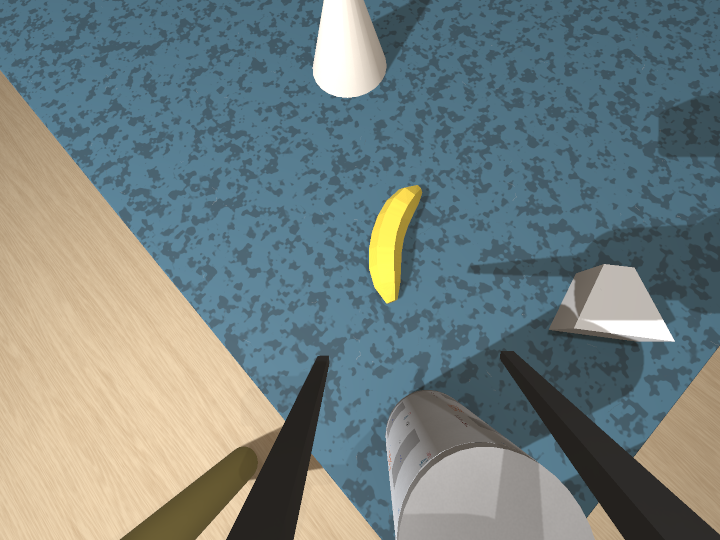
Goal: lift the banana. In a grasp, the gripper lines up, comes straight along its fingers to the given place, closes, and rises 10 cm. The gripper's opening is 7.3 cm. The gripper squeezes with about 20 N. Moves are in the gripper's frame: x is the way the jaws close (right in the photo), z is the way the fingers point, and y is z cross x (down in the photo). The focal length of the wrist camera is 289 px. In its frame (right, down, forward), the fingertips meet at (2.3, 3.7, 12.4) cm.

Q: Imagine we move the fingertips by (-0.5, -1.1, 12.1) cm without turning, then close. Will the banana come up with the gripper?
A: Yes.

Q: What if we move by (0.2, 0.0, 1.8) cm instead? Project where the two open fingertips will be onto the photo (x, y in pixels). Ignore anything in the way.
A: (338, 337) and (488, 333)

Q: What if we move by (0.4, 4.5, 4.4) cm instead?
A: (350, 380) and (469, 378)
